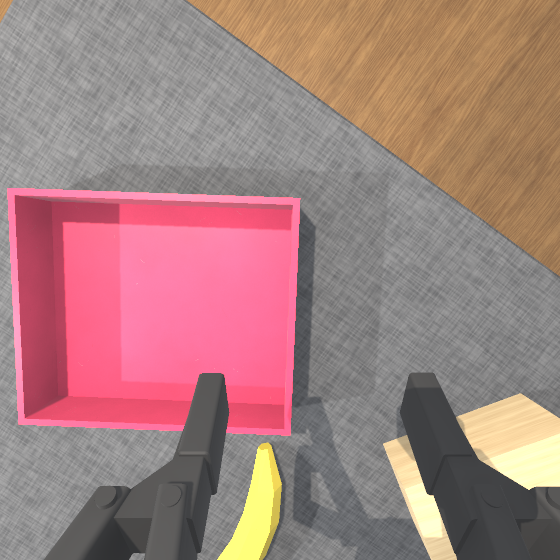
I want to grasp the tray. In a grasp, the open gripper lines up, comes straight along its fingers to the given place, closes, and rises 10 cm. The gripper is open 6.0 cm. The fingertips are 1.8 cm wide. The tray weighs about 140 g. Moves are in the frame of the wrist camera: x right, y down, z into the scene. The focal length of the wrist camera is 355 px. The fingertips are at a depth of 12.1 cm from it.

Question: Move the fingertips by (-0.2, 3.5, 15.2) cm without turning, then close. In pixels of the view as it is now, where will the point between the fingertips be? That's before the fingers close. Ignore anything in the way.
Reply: (292, 375)

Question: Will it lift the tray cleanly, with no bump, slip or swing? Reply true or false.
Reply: false

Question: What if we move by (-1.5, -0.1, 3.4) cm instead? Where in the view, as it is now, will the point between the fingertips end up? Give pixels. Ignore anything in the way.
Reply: (273, 366)

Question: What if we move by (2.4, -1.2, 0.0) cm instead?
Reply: (386, 359)
